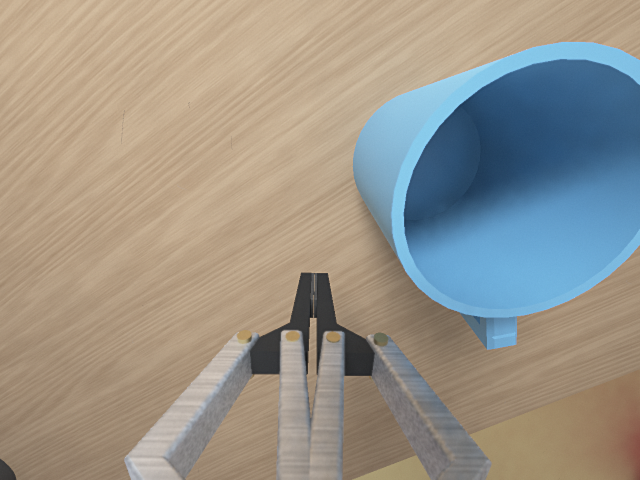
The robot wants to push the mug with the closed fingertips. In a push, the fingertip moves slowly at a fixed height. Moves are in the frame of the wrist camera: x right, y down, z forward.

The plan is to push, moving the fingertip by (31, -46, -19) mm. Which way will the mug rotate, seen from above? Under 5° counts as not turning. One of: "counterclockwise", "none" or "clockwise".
clockwise
